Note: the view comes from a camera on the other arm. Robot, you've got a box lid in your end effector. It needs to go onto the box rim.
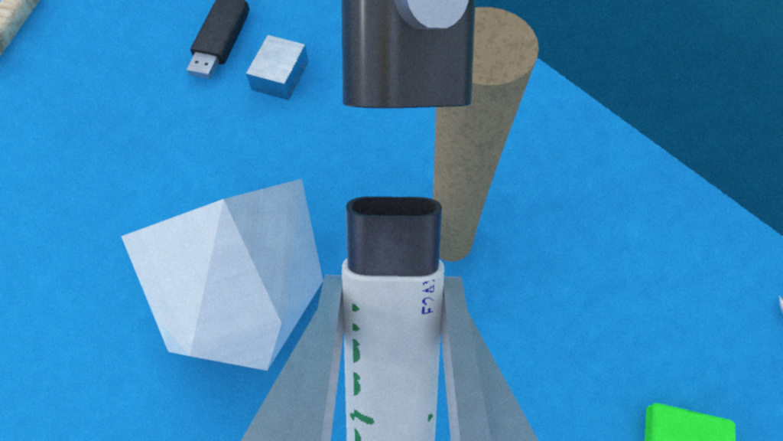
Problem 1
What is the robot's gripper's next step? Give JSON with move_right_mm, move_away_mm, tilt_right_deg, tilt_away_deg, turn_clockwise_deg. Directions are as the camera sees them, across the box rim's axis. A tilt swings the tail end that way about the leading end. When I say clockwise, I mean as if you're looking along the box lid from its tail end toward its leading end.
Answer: {"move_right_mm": -2.5, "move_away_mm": 0.4, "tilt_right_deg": 0, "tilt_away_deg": -11, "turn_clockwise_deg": 28}
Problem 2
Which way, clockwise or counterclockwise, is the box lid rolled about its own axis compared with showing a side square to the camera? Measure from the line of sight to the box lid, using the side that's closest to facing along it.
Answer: Counterclockwise
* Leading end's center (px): (408, 104)
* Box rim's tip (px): (393, 206)
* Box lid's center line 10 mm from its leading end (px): (408, 51)
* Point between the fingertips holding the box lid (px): (403, 30)
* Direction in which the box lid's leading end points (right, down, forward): [-0.01, 0.97, 0.25]
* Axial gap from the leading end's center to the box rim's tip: 22.1 mm
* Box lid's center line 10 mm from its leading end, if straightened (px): (409, 52)
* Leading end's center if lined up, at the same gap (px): (395, 104)
